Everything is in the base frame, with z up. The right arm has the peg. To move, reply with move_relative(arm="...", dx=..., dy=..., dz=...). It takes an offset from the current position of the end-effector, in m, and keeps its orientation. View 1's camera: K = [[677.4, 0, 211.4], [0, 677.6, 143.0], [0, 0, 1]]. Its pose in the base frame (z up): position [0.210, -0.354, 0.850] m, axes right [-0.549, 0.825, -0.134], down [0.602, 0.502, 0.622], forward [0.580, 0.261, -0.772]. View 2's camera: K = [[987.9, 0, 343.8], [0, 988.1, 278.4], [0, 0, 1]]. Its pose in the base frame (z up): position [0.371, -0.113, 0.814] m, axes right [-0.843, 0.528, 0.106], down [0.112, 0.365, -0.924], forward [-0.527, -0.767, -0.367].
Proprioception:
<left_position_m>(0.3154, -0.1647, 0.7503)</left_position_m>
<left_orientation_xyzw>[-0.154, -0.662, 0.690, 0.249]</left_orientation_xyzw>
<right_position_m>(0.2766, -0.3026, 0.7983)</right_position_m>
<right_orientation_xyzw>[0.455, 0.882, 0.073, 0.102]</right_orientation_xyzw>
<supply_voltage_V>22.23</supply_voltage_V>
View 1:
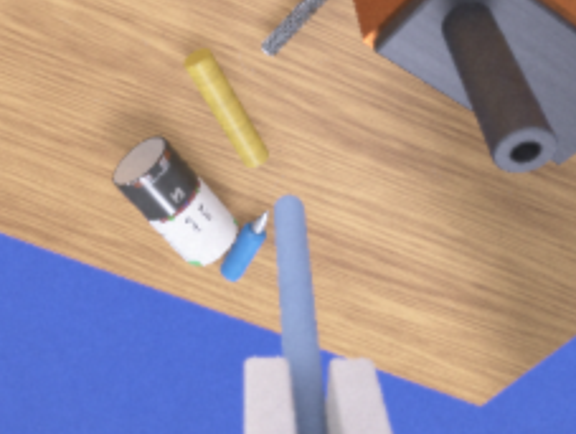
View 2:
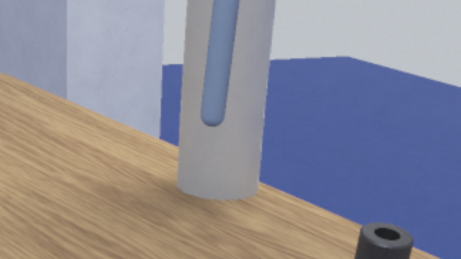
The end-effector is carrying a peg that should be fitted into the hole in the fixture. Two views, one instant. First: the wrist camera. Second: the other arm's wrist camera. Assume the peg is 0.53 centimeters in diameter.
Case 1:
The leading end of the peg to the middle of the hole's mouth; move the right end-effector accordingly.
move_relative(arm="right", dx=-0.0260, dy=0.0343, dz=-0.0156)

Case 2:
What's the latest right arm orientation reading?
[0.455, 0.882, 0.073, 0.102]

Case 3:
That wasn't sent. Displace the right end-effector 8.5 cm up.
move_relative(arm="right", dx=0.0000, dy=0.0000, dz=0.0850)
